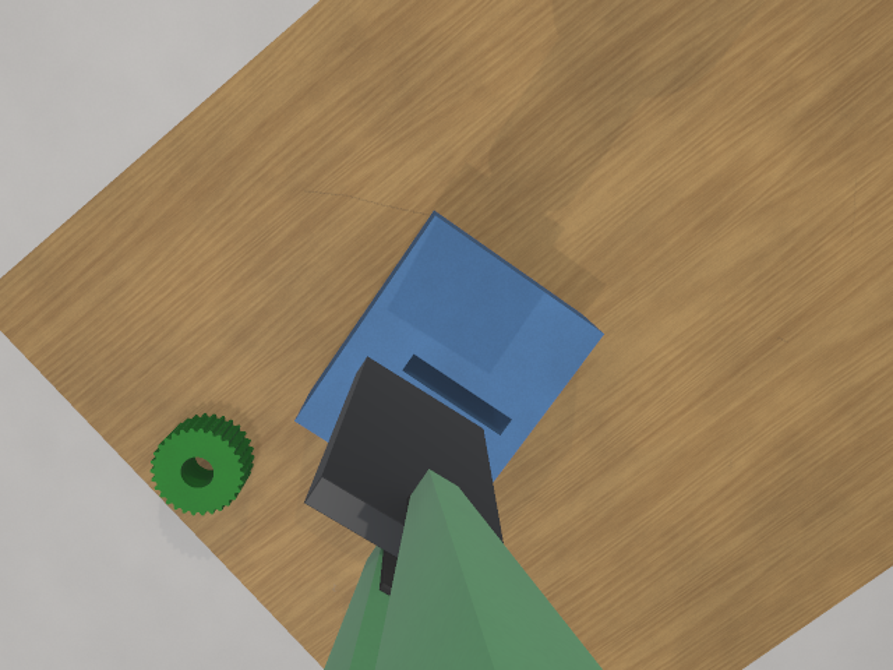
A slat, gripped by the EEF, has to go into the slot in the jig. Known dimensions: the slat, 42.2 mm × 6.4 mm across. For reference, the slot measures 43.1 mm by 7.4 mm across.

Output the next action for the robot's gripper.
Shift the slat 12.4 mm to the right and 10.5 mm away from the viewer. Then push it straight in.
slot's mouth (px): (457, 395)
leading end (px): (420, 401)
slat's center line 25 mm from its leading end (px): (418, 428)
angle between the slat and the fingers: 1°
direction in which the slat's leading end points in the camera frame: [-0.01, -0.21, 0.98]
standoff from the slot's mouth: 39.0 mm
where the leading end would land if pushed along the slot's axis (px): (421, 369)
